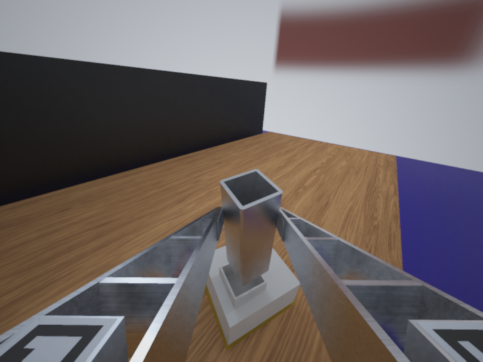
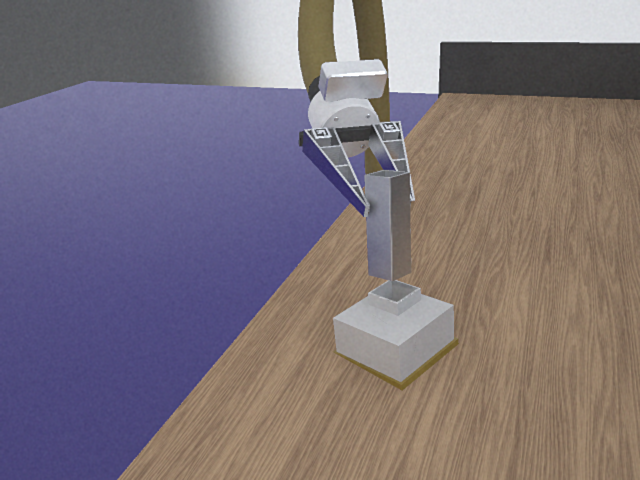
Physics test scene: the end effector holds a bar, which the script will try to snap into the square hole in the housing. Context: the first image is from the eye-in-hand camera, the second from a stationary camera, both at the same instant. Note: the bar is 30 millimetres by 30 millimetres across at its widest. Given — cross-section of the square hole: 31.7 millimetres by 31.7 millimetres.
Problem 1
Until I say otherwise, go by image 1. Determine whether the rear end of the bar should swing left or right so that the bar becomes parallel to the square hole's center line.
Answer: right
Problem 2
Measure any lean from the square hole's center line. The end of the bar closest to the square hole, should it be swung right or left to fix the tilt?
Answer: It should be swung left.
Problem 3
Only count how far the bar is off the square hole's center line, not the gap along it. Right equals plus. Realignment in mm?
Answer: -3.1 mm
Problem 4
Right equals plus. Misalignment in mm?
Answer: 3.1 mm
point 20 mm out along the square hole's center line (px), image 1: x=244, y=261
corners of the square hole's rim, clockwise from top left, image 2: x=370, y=292, x=391, y=279, x=417, y=288, x=397, y=302
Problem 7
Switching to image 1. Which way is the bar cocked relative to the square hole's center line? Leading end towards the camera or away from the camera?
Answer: away
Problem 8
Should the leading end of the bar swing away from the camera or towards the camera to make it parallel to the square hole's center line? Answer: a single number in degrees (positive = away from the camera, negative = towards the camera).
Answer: -7
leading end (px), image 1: x=247, y=263
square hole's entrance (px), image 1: x=242, y=274
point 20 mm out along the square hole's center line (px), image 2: x=393, y=271
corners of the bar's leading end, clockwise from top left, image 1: x=226, y=257, x=252, y=244, x=269, y=269, x=241, y=287
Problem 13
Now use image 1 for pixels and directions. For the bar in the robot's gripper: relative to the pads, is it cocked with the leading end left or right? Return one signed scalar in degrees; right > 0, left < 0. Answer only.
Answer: 0
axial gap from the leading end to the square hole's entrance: 18.3 mm
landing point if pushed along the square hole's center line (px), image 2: x=390, y=290
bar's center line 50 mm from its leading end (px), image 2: x=388, y=222
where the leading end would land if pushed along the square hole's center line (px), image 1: x=245, y=275
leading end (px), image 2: x=389, y=273
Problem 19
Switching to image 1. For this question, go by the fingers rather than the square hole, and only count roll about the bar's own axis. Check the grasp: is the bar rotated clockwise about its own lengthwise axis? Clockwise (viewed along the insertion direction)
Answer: no
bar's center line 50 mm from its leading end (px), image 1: x=248, y=230
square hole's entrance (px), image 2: x=394, y=290
